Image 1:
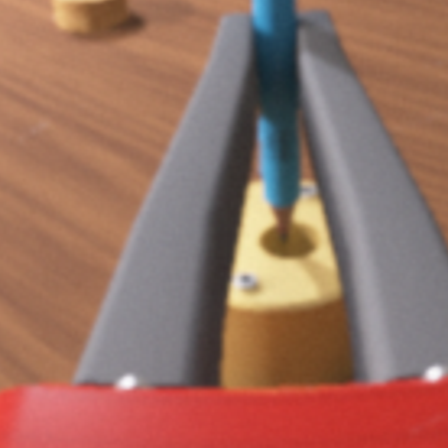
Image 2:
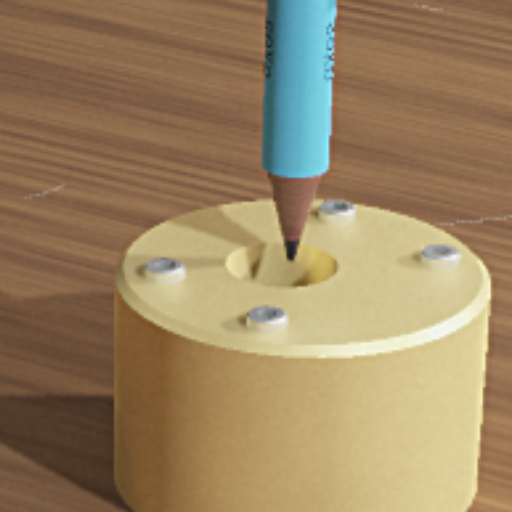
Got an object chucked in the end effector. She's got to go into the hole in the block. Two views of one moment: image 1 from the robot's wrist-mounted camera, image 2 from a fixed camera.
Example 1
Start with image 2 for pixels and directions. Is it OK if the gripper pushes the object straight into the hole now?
Yes. It's lined up and straight, so slide it straight in.

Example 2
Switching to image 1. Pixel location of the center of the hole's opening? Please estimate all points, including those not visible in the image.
(290, 240)

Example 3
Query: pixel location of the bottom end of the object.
(284, 242)

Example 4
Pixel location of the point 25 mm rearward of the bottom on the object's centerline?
(281, 169)

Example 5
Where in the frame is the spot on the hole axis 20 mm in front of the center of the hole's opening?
(288, 182)

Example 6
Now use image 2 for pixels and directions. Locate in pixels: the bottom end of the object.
(290, 260)

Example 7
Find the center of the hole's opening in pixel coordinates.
(282, 264)

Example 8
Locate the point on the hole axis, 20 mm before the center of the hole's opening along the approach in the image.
(286, 146)

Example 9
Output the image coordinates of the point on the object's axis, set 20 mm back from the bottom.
(295, 142)

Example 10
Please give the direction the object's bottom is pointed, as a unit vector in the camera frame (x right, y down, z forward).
[-0.03, 0.86, 0.50]

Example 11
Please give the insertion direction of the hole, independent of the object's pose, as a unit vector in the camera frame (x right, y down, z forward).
[-0.02, 0.86, 0.50]

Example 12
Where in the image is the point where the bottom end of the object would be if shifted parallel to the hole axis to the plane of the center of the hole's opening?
(290, 261)

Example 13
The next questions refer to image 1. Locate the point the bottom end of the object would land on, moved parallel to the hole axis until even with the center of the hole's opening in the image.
(284, 242)

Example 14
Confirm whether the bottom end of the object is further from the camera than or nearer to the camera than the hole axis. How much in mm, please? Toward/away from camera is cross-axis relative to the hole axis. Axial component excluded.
1.1 mm nearer
